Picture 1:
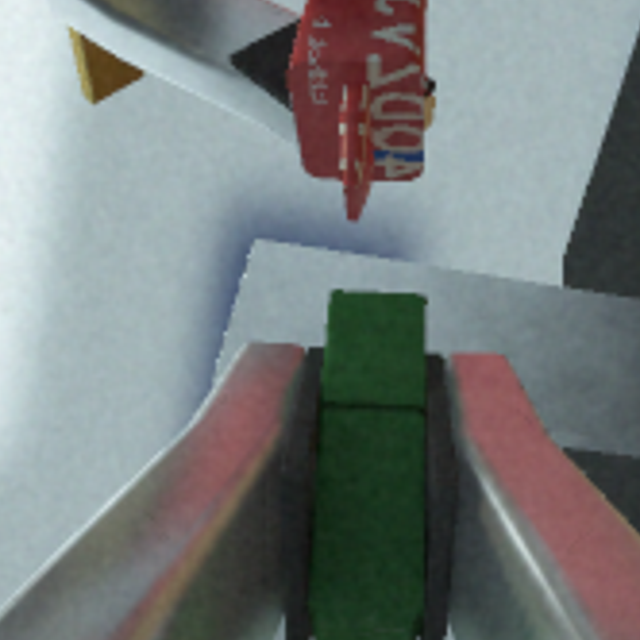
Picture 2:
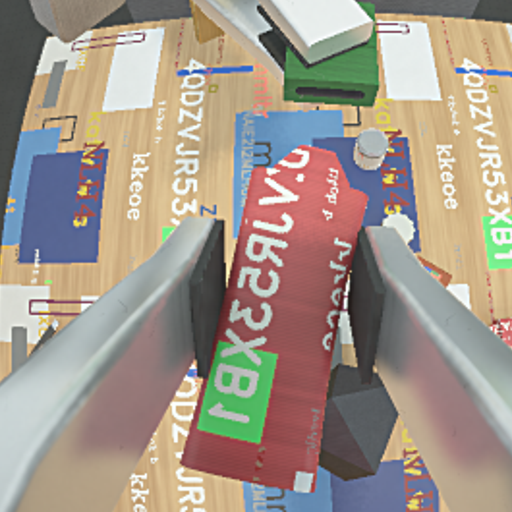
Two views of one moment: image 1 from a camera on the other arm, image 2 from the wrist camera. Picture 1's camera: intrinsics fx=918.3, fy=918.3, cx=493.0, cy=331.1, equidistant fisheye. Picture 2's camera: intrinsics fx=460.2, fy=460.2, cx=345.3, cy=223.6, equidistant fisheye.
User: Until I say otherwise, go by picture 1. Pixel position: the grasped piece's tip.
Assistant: (351, 204)
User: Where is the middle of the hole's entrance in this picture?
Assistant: (375, 358)
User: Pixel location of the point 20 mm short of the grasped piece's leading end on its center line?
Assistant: (364, 78)
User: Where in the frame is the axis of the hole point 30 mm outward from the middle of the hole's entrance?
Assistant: (385, 165)
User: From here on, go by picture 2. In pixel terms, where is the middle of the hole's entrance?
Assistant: (330, 92)
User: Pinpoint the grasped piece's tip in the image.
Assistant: (317, 149)
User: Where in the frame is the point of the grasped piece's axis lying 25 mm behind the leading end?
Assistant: (294, 251)
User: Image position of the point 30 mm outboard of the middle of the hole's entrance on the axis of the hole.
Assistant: (328, 196)
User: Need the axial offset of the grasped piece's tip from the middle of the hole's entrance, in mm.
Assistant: 20.1
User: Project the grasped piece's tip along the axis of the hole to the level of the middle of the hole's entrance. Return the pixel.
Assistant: (320, 82)
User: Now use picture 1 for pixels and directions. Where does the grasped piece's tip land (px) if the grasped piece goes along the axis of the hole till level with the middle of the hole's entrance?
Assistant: (339, 341)
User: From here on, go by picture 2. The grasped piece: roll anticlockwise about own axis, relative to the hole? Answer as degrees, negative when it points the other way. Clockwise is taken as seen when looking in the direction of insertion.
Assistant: -4
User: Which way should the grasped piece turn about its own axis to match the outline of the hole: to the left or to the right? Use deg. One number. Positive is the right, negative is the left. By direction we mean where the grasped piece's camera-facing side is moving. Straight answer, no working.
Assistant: -4
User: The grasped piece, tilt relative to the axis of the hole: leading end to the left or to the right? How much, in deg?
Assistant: 10 deg right
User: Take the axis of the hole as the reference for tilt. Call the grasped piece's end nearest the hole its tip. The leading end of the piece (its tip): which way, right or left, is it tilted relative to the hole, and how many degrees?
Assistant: Right, 10°
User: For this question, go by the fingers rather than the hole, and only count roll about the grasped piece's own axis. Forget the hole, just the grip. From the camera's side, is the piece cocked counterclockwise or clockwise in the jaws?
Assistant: clockwise
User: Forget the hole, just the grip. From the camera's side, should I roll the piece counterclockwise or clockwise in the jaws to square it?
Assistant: counterclockwise
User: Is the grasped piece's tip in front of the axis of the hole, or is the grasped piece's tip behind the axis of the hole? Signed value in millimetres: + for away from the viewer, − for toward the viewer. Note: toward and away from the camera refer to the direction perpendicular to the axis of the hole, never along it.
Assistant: -4.1
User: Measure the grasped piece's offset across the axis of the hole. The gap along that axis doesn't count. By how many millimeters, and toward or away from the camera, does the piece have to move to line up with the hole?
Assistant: 4.1 mm away from the camera.
